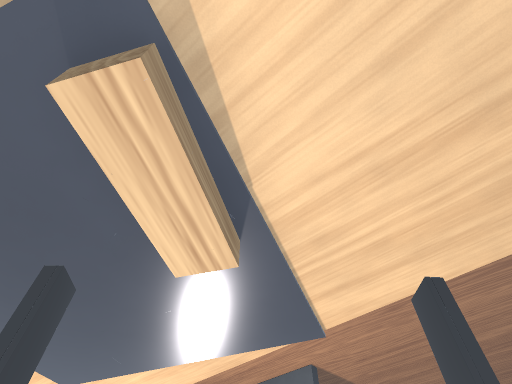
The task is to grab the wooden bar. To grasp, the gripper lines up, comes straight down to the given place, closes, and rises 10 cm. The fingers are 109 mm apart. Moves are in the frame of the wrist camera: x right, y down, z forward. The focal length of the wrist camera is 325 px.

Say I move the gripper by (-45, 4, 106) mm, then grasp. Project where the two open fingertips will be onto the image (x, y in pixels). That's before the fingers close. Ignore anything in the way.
(94, 240) and (265, 245)

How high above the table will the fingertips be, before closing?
7 mm

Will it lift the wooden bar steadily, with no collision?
Yes
